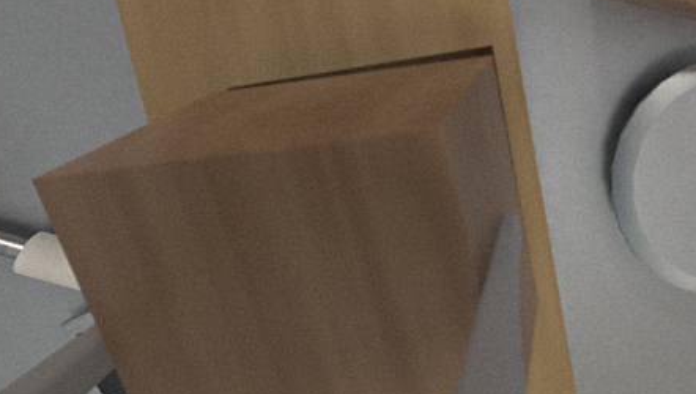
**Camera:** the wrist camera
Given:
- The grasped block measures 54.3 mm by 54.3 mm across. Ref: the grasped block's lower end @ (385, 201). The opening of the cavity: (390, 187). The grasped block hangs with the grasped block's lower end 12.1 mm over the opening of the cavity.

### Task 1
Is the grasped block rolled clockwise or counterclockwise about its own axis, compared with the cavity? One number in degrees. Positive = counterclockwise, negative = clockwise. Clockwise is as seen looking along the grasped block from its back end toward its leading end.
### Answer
0
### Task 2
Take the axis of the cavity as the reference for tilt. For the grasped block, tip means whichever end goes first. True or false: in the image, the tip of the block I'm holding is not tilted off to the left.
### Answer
True
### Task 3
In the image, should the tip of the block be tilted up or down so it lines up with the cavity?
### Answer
down
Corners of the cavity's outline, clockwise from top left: (226, 88), (492, 45), (533, 274), (286, 334)
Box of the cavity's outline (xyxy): [226, 45, 533, 334]
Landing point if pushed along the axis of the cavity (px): (390, 187)
